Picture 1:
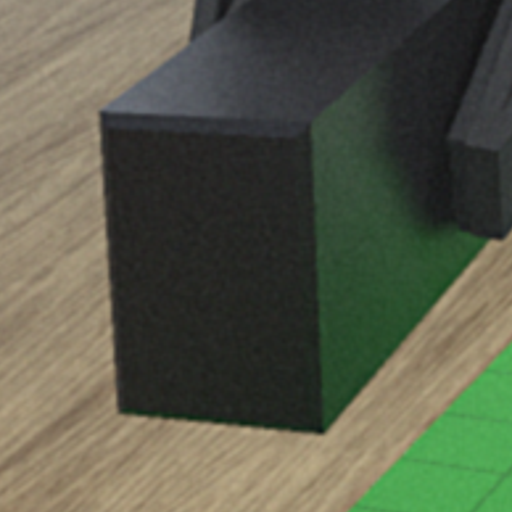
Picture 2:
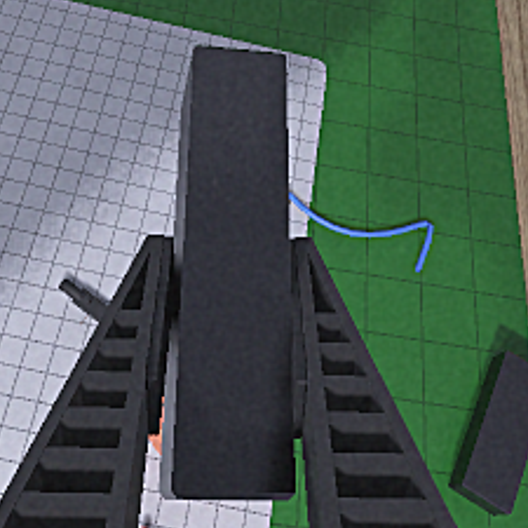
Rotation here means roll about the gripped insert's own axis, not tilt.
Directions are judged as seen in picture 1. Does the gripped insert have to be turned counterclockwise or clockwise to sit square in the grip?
Clockwise
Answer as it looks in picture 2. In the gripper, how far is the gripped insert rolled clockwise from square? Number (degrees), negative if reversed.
8
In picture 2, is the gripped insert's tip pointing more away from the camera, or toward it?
Away
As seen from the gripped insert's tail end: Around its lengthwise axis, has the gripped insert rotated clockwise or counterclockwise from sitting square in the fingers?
Clockwise
